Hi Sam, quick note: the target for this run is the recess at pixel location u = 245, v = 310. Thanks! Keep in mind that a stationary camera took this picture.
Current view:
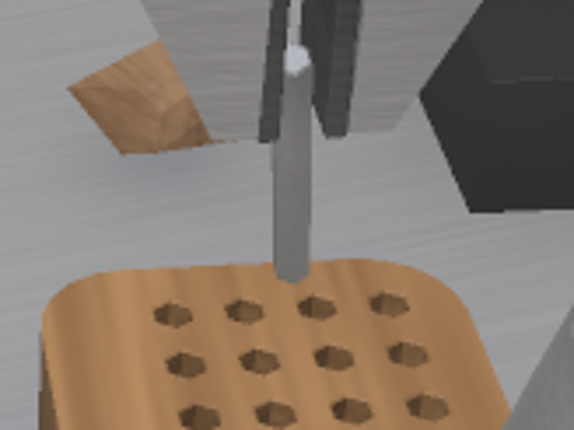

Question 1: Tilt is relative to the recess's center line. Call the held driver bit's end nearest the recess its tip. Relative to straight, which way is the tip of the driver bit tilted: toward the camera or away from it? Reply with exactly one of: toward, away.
away
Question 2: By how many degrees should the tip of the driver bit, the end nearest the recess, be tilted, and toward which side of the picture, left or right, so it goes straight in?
3° to the left
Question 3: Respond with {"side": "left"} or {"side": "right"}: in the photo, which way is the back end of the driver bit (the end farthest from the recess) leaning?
{"side": "left"}
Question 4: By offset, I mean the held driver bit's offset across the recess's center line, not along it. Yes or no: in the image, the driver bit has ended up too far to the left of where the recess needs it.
No
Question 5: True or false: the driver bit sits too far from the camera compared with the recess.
False
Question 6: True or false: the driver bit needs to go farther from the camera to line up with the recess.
True
